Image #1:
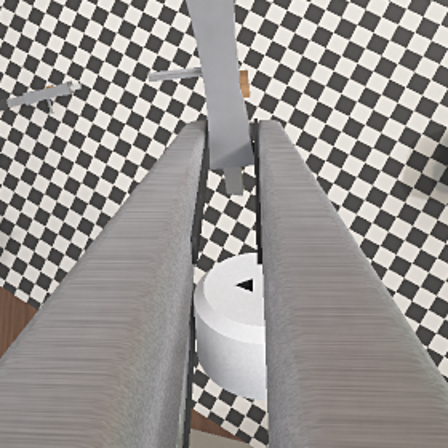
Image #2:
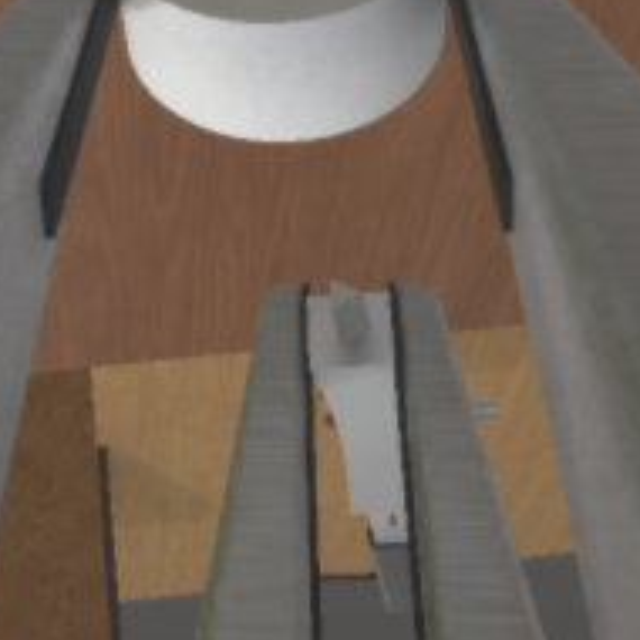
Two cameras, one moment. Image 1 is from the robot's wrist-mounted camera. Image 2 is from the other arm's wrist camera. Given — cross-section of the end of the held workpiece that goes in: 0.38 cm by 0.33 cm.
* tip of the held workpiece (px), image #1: (238, 193)
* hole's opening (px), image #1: (246, 285)
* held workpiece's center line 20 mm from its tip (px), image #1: (224, 93)
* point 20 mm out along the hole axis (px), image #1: (243, 203)
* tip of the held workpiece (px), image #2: (341, 293)
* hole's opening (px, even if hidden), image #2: (318, 33)
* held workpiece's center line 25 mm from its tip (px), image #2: (370, 415)
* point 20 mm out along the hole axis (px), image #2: (327, 175)
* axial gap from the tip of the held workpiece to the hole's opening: 27 mm
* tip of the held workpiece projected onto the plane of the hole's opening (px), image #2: (329, 102)
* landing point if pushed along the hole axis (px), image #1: (243, 312)
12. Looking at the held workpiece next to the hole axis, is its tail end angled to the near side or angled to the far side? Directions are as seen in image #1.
far side
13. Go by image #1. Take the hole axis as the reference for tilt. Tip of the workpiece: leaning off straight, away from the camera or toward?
Toward
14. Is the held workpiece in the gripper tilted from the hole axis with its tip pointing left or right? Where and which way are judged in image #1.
right
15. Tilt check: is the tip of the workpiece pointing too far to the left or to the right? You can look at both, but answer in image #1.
right
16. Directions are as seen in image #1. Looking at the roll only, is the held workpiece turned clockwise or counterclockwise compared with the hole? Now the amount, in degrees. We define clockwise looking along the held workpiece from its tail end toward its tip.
Hard to tell from this view: somewhere between 14 deg clockwise and 14 deg counterclockwise. A closer look or another angle would help.
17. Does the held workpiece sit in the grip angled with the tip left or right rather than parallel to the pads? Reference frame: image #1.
right
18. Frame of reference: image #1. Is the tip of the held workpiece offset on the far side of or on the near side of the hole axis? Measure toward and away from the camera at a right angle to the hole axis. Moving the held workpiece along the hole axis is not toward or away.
near side
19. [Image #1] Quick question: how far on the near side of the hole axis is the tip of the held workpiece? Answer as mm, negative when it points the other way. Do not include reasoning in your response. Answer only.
9
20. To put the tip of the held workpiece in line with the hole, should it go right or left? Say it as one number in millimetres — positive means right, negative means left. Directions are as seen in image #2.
-1
